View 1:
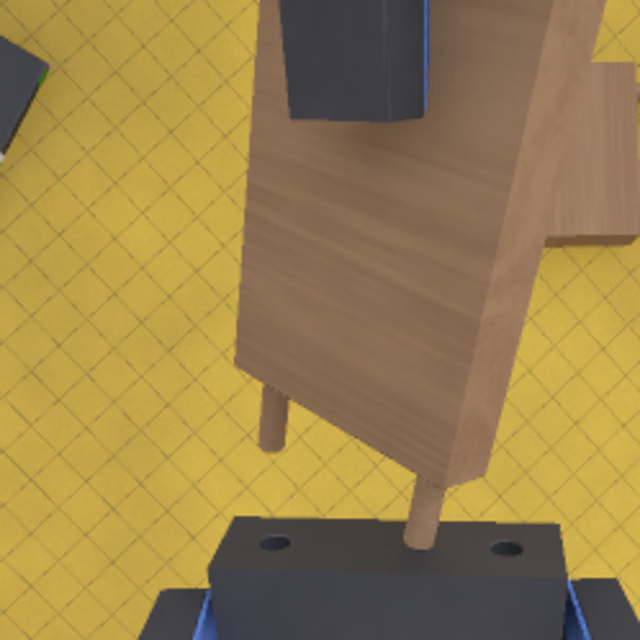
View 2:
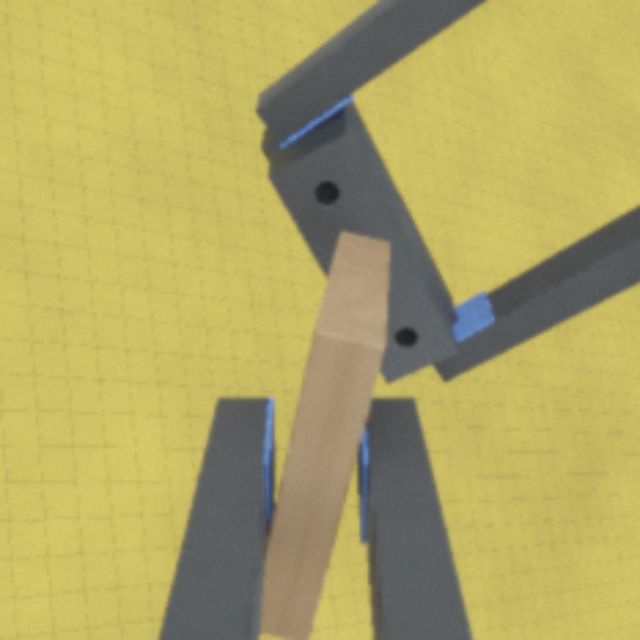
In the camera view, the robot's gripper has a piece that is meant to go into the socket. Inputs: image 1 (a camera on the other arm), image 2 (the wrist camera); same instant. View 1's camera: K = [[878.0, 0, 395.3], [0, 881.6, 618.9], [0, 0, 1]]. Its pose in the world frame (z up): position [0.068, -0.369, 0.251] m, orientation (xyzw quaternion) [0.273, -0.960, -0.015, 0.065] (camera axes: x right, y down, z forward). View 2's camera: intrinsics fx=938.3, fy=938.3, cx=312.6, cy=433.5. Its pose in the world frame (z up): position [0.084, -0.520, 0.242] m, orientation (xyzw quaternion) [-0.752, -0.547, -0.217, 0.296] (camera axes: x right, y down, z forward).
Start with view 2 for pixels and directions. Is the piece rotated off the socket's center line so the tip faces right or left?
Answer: Right
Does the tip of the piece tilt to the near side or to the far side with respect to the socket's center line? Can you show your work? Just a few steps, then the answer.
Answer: If it were straight, the piece would be seen about 28° from end-on
It's seen about 18° from end-on
Its tail end leans 28 - 18 = 10° to the near side, so its tip points to the far side
Final answer: Far side
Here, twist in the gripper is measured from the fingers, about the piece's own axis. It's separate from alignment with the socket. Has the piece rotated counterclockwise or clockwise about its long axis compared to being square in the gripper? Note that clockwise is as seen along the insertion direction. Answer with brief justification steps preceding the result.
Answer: Across its tip, its midline runs from (331, 332) to (352, 336)
Square in the fingers, that would run from (331, 334) to (352, 334)
So it's rolled about 12° clockwise
Final answer: Clockwise
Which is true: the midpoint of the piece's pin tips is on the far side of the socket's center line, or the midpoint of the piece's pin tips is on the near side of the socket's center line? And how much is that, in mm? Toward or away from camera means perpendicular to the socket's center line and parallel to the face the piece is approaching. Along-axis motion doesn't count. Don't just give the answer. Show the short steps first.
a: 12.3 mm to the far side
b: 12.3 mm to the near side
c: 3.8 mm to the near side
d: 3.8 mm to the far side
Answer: View 2: tip at (341, 334), socket at (368, 269)
View 1: tip at (339, 493), socket at (389, 545)
Let g be the gap along the axis, d the offset away from view 2's camera, and s the offset to the right in view 2
s ≈ -6.2 mm
In view 2 it looks 12.2 mm out along the axis: 0.41 g + 0.91 d + 0.04 s = 12.2
In view 1 it looks 8.2 mm out along the axis: 0.88 g + 0.23 d - 0.42 s = 8.2
Solving: g = 3.2 mm, d = 12.3 mm
Final answer: a
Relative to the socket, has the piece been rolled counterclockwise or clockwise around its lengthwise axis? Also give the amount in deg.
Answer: Clockwise, 40 degrees
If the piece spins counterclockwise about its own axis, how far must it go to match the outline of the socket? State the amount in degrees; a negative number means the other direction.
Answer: 40
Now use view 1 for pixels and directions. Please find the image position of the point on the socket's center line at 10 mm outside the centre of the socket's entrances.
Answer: (388, 483)
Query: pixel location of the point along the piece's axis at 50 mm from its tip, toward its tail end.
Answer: (393, 138)
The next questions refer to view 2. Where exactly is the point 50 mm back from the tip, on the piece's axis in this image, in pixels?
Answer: (323, 433)
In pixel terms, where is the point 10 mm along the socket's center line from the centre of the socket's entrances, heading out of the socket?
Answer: (370, 291)
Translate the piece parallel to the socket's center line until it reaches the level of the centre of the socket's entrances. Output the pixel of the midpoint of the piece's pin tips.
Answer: (341, 327)
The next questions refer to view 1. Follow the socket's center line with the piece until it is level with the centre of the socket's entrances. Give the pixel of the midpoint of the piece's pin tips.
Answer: (340, 512)
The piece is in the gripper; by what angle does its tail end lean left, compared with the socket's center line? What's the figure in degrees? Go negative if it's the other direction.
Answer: -11
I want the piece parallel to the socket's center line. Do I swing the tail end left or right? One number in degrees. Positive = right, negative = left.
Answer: -11
